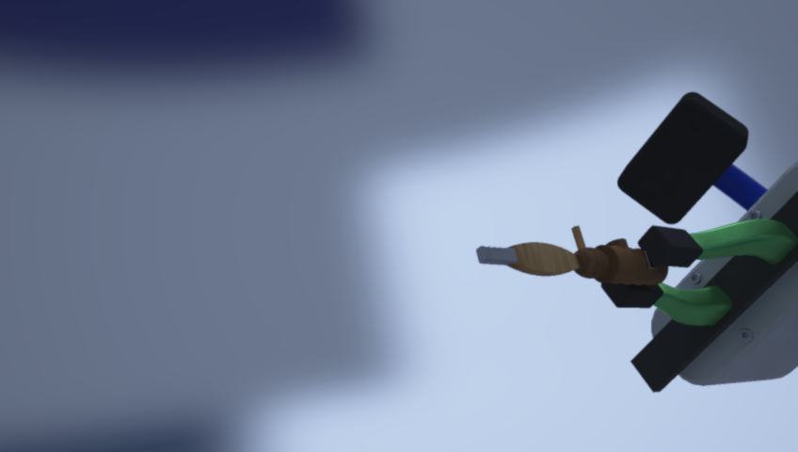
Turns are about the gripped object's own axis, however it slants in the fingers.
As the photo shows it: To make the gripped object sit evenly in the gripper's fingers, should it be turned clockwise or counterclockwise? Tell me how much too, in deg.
Counterclockwise, 22°
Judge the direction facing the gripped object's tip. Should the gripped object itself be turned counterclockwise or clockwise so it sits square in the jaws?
Counterclockwise
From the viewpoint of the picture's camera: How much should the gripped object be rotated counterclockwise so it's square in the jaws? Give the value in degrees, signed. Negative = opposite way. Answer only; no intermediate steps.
22
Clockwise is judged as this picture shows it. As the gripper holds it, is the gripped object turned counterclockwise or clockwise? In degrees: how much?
Clockwise, 22°
